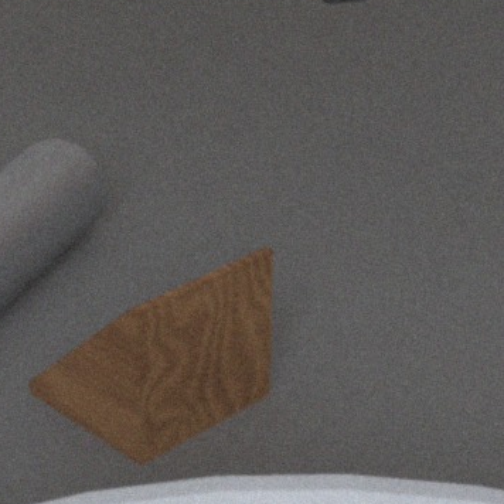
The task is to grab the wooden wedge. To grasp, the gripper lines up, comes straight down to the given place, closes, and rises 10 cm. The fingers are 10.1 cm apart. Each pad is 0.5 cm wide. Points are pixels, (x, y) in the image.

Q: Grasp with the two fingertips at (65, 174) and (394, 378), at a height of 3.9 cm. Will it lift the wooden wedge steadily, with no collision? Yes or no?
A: No
